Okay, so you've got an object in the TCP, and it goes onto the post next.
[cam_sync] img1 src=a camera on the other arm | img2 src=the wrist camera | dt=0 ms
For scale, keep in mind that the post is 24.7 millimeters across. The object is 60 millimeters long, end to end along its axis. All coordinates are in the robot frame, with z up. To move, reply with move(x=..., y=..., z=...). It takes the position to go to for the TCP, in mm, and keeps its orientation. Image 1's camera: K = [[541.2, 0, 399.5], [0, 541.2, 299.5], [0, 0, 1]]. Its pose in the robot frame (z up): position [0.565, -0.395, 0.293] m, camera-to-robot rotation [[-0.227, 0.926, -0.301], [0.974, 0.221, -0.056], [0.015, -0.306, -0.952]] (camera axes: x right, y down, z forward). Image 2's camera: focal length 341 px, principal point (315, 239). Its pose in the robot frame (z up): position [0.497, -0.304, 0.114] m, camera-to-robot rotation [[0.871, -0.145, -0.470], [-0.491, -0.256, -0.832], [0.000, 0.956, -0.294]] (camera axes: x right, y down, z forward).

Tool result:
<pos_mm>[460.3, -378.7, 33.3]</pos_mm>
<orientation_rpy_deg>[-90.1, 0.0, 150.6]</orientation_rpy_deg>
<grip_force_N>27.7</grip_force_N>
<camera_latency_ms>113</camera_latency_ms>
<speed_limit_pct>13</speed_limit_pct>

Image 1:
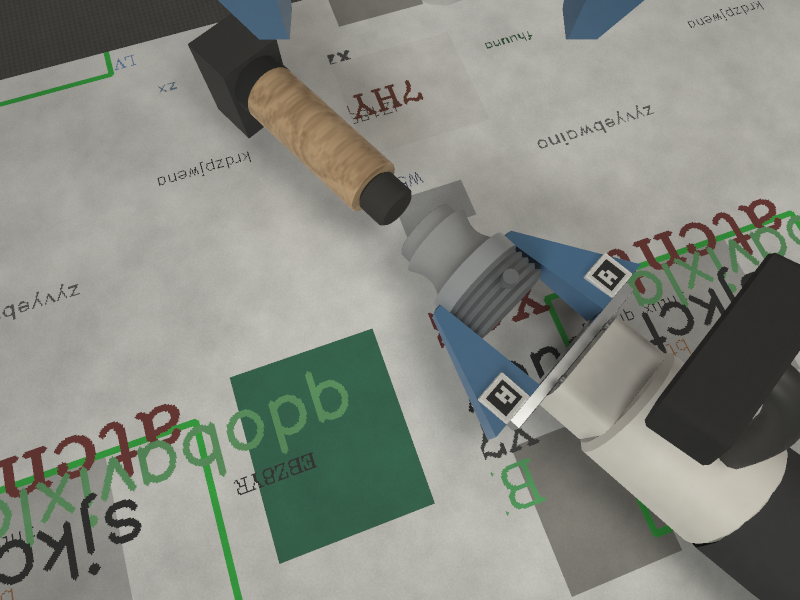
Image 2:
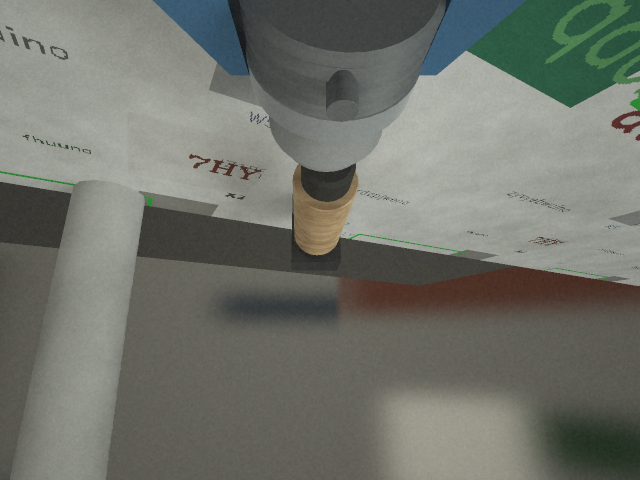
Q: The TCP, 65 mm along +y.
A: move(x=460.3, y=-313.7, z=33.3)
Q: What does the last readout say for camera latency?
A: 113 ms
